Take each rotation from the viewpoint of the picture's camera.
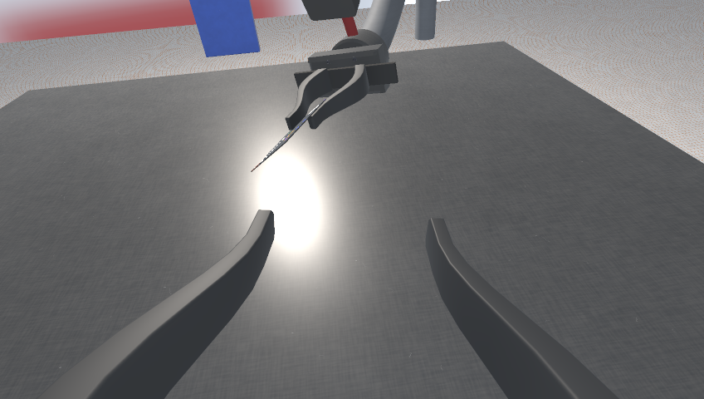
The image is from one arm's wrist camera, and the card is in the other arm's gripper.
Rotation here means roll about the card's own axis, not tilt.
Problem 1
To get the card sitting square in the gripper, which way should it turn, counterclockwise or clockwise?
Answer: Clockwise
